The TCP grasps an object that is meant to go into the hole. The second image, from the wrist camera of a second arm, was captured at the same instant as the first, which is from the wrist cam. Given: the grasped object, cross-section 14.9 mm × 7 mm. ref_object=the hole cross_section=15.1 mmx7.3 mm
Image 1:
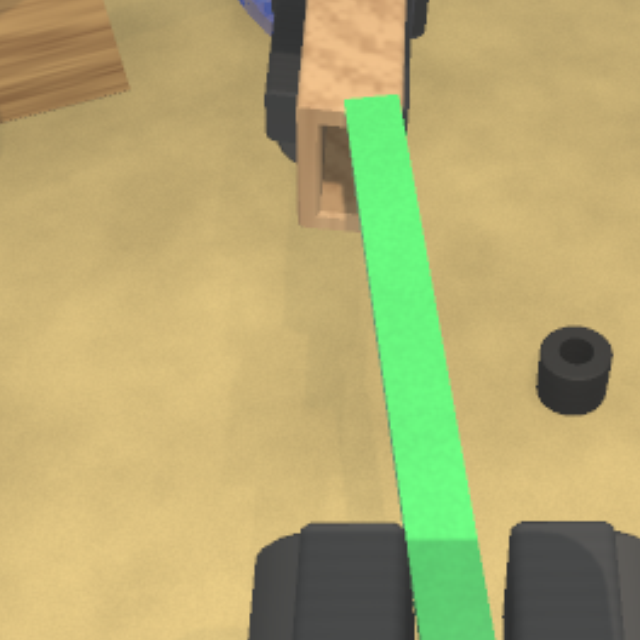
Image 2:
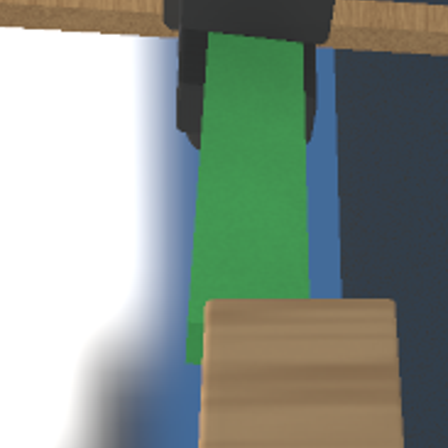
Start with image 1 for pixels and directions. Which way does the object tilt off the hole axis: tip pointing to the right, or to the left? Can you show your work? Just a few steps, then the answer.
Tip at (375, 143)
50 mm back along its center line: (425, 456)
If it were straight, that would be at (361, 458)
The difference has a component of 63.5 px to the right
At about 8.91 px/mm, that's 63.5 / 8.91 = 7.1 mm
Its rear end leans asin(7.1 / 50) = 8° that way, so its tip points to the left
Final answer: Left
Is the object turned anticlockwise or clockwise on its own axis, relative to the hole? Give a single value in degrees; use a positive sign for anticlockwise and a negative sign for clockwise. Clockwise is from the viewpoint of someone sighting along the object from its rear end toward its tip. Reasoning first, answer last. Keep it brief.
Across its tip, its midline runs from (349, 146) to (401, 141)
Matched to the hole, that would run from (349, 143) to (401, 144)
So it's rolled about 8° anticlockwise
Final answer: 8
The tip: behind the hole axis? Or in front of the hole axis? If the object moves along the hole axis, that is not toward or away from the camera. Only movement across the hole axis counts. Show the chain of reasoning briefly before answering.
Image 1: tip at (375, 143), hole at (347, 175)
Image 2: tip at (246, 348), hole at (300, 334)
Let g be the gap along the axis, d the offset away from image 1's camera, and s the offset to the right in image 1
s ≈ 3.7 mm
In image 1 it looks -4.4 mm out along the axis: 0.68 g + 0.74 d - 0.01 s = -4.4
In image 2 it looks -6.6 mm across the axis (right is positive): 1.0 d = -6.6
Solving: g = 0.8 mm, d = -6.6 mm
Final answer: In front
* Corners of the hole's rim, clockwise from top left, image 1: (321, 128), (376, 134), (370, 218), (320, 213)
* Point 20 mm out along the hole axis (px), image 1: (340, 285)
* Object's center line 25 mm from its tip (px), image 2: (250, 218)
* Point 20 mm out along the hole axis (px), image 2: (299, 210)
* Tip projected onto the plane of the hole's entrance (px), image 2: (246, 353)
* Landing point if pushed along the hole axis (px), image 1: (375, 140)
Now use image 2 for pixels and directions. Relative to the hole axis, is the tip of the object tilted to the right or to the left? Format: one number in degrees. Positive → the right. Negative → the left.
0
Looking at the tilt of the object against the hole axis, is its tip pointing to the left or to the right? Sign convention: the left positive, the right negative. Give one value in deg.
0
